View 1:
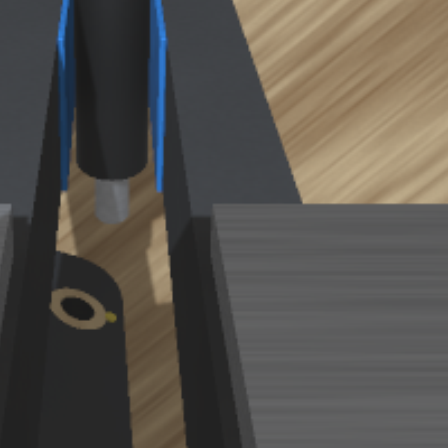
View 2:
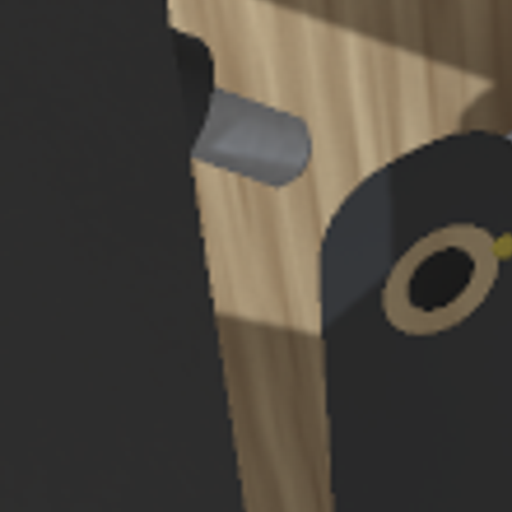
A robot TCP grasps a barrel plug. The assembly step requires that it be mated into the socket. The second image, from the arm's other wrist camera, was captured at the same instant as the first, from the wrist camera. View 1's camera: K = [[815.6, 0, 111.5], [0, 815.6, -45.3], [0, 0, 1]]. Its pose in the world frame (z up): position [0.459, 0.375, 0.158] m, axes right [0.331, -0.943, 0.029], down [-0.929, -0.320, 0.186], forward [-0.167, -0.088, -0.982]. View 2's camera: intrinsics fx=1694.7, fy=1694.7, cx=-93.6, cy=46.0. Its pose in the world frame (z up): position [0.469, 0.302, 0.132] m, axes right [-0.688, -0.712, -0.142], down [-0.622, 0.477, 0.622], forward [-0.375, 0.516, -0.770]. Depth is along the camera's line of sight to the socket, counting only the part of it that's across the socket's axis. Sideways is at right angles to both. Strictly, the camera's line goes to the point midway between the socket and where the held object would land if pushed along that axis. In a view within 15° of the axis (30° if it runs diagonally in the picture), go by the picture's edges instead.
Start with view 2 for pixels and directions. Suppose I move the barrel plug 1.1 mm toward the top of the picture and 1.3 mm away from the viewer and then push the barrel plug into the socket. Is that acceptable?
Not yet. Swing the barrel plug's back end 22° toward the top of the picture, pivoting on its tip. Then make that move, and push it straight in.
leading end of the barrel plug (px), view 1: (111, 216)
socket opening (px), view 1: (77, 308)
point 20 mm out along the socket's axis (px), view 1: (117, 203)
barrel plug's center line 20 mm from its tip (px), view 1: (111, 109)
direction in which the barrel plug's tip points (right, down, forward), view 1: [0.00, 0.94, 0.35]
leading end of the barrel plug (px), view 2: (296, 155)
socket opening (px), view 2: (440, 279)
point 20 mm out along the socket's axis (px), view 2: (287, 125)
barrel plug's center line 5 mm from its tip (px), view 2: (239, 135)
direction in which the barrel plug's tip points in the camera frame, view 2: [0.90, 0.32, 0.31]
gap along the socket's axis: 18.4 mm
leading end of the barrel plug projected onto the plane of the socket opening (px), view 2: (438, 296)
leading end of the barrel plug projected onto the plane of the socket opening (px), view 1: (75, 313)
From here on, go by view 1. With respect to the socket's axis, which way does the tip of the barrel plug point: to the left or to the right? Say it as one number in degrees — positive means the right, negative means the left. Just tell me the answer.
+17
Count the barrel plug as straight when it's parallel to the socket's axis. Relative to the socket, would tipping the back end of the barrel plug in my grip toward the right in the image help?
Yes
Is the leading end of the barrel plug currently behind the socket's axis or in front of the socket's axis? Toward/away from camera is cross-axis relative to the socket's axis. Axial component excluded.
in front
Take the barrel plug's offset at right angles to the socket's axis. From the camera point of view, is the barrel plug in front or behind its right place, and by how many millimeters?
In front, 1.7 mm
